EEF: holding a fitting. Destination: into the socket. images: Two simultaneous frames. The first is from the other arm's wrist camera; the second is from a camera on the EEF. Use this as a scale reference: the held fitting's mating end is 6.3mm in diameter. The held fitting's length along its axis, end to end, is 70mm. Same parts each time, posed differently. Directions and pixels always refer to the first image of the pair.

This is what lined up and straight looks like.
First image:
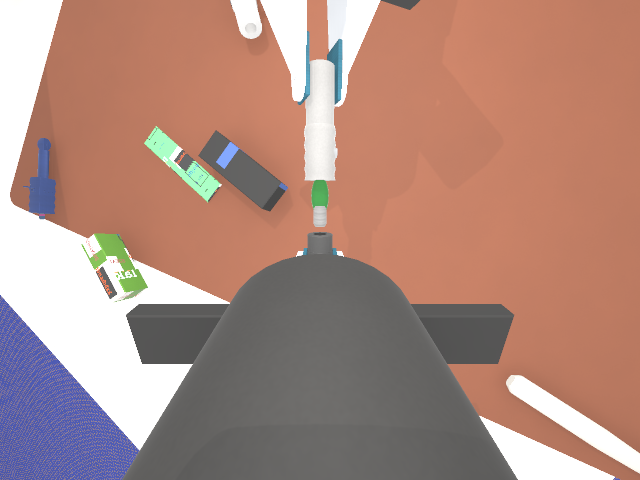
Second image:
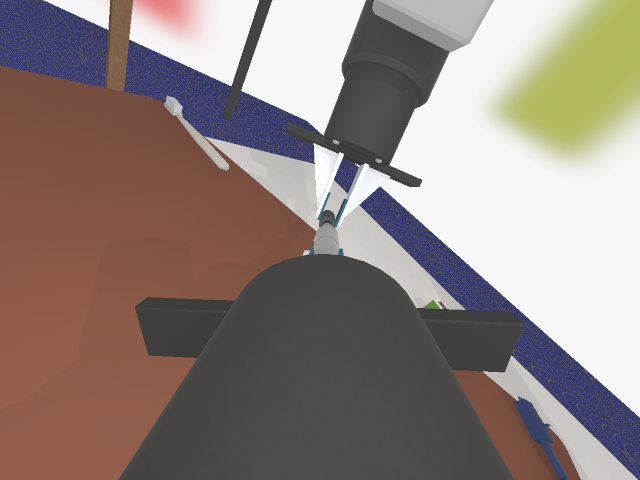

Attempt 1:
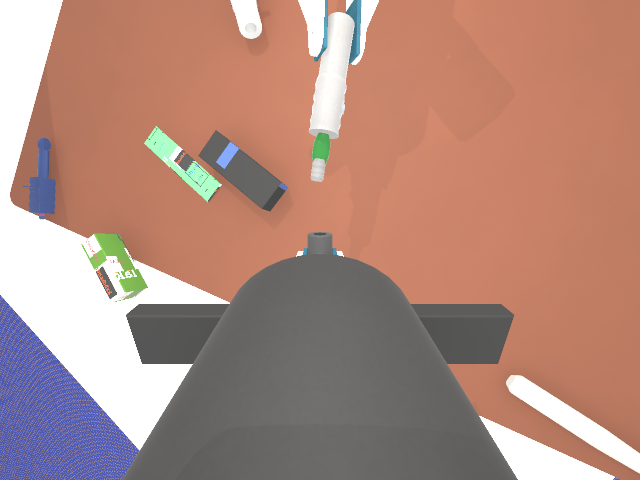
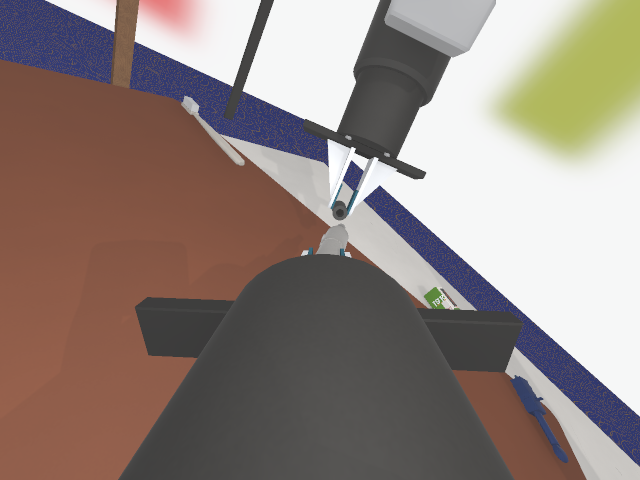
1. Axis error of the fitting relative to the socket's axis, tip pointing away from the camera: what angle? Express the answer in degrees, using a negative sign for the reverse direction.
-3

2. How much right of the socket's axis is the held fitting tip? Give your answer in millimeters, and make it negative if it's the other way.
-1.7
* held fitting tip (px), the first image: (316,181)
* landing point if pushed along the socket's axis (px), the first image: (316,232)
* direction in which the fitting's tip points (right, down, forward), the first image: [-0.16, 0.98, 0.15]

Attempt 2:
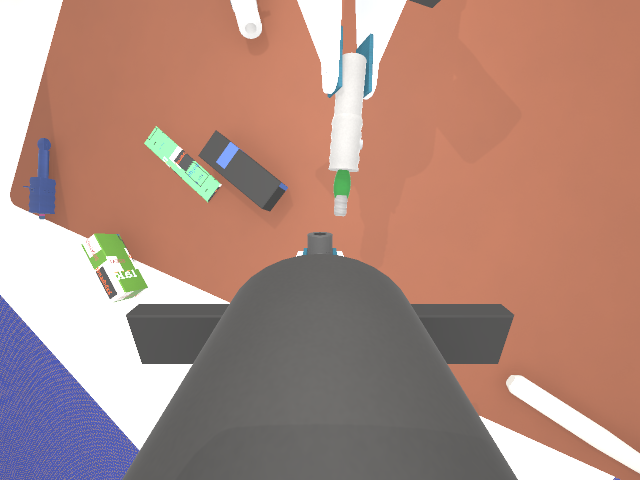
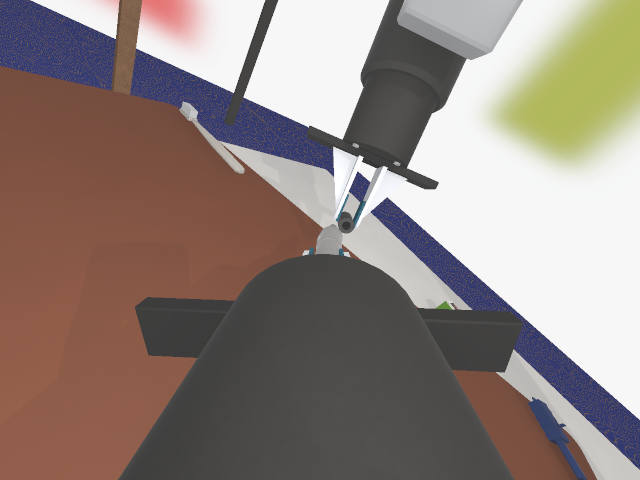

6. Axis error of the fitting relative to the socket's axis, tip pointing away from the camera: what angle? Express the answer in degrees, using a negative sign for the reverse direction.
-2

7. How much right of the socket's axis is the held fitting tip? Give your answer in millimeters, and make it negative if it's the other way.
+9.9
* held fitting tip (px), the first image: (339,215)
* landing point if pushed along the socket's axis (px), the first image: (339,232)
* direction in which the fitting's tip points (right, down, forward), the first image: [-0.06, 0.98, 0.18]

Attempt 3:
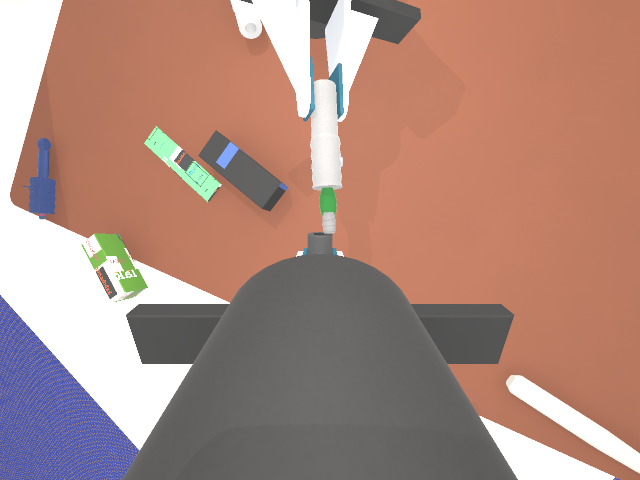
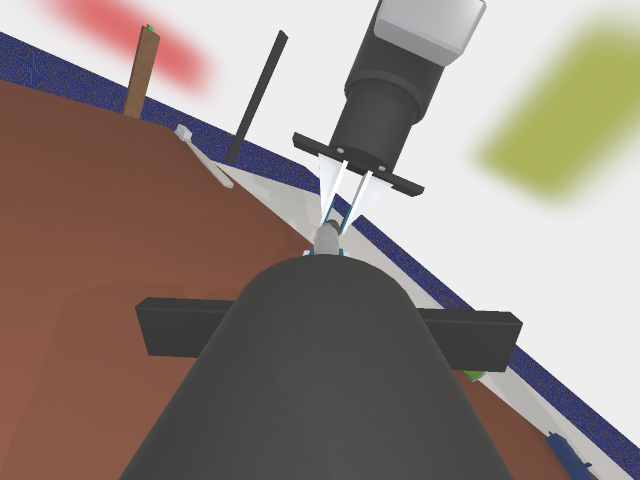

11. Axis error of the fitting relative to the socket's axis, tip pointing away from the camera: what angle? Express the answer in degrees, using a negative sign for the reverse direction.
-9

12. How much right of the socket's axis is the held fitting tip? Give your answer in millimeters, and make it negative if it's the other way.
+4.7
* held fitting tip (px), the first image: (329,233)
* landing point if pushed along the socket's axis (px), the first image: (329,234)
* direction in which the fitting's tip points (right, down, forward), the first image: [0.05, 1.00, 0.05]

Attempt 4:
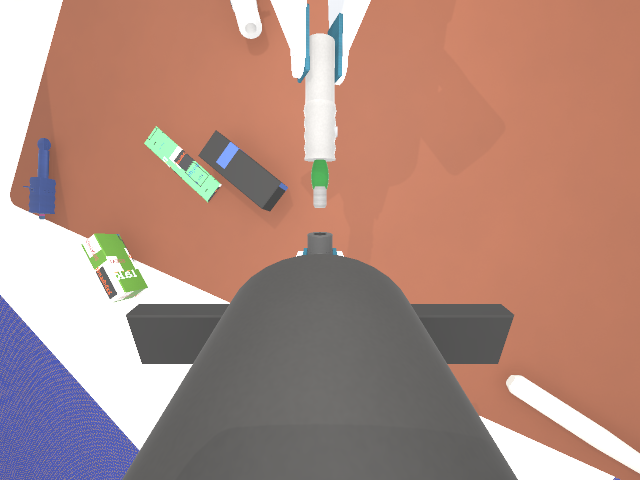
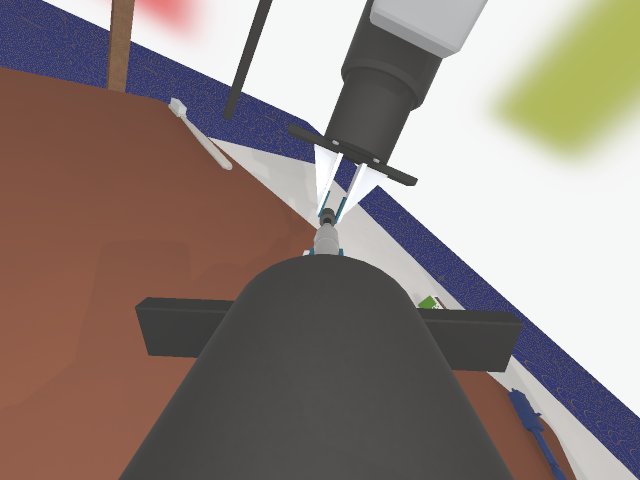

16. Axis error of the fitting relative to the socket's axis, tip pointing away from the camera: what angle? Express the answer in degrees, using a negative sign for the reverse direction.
0

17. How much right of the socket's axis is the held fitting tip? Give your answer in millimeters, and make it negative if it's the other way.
0.0
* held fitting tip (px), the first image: (319,207)
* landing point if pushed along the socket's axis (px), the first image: (319,233)
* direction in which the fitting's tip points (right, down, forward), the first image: [0.00, 0.98, 0.21]
